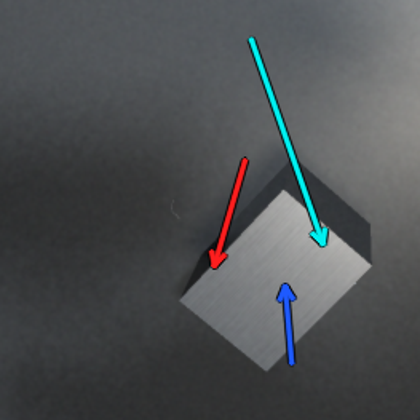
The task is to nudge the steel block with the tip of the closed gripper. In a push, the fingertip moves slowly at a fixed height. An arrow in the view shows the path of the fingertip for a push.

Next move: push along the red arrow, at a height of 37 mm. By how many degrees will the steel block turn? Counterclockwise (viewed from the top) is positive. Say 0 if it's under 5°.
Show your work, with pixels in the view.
The push goes from [245, 160] to [214, 265].
In the view, it goes mostly down.
The center of mass is at [280, 260]. Projected to the push's height, it's at [276, 278].
The push's line passes left of the center of mass.
Pushing down, left of the center of mass, turns it counterclockwise.
Answer: 12
